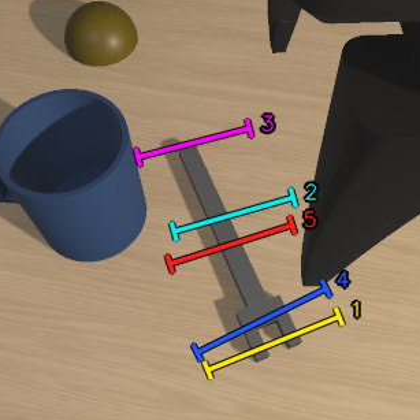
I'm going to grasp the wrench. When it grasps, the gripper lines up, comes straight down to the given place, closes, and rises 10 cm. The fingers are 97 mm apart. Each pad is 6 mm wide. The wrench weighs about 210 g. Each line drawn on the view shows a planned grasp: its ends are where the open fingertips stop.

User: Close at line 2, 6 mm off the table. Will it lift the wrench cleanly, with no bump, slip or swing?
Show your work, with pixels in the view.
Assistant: Open fingertips: (174, 231) and (293, 197)
Way in: clear.
The fingers overlap it by 3 mm from their tips.
Width at the pads: 14 mm
Once gripped, the pads press on it head-on.
Weight: about 210 g
Center of mass: (231, 247), 25 mm horizontally from the middle of where it's gripped
The pads can hold that.
Answer: Yes.
